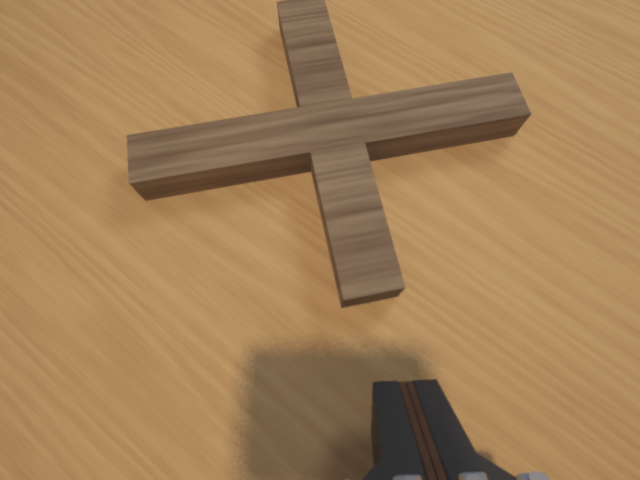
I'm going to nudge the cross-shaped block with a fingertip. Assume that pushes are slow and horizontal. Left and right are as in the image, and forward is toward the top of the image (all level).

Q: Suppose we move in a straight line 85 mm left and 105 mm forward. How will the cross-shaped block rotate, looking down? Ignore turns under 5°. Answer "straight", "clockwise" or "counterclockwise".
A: clockwise
